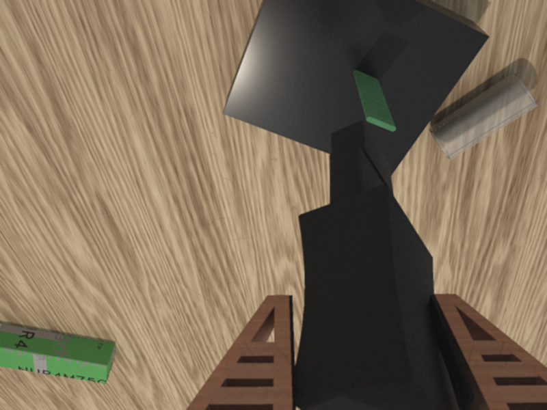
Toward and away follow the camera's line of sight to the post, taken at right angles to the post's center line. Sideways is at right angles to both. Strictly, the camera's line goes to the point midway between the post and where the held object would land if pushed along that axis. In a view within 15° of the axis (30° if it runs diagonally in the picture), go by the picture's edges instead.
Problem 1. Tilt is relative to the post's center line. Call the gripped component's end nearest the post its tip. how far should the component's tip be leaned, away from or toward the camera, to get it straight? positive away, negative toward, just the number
+7°
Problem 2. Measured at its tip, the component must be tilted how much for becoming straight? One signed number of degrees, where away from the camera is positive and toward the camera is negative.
+7°
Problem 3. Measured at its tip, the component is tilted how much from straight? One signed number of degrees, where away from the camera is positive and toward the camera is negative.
-7°
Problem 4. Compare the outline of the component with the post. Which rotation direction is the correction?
Counterclockwise
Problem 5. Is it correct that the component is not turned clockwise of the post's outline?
No
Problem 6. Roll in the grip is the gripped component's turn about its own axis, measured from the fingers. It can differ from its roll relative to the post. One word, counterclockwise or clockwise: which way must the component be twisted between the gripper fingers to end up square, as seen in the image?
clockwise
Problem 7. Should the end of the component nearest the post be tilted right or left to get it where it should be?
left
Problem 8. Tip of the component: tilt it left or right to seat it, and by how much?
Left by 6°
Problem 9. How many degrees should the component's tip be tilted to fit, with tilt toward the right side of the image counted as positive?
-6°
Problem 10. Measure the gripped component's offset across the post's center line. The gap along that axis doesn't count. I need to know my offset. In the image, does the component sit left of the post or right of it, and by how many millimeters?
Left of it, 8.9 mm
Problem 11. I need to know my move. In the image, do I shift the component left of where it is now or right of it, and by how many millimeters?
Right of it, 8.9 mm
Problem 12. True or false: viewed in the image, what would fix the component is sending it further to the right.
True
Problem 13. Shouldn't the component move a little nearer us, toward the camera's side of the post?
No
